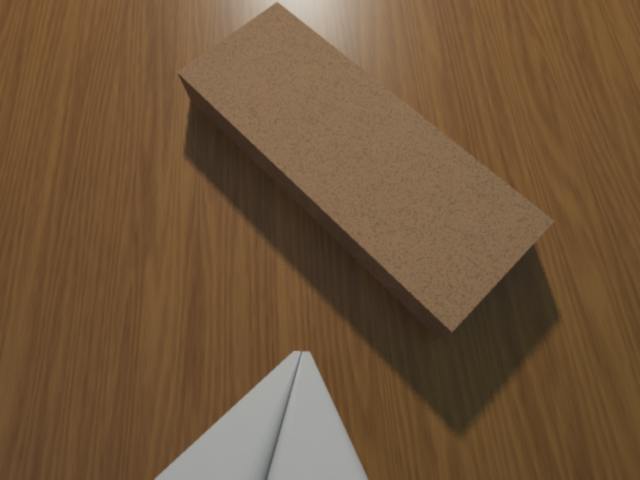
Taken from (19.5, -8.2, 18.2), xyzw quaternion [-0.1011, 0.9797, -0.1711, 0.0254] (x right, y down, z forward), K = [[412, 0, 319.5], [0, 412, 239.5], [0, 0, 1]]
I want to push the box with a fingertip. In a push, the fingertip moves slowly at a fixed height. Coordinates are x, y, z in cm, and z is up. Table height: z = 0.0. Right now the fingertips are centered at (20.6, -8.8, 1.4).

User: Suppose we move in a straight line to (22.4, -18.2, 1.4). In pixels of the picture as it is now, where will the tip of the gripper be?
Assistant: (307, 153)

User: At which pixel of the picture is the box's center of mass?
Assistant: (349, 152)

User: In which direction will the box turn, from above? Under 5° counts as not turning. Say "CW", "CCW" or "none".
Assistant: CW

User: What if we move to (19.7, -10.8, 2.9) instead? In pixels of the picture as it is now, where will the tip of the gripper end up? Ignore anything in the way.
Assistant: (333, 315)

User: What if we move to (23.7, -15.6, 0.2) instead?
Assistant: (271, 209)
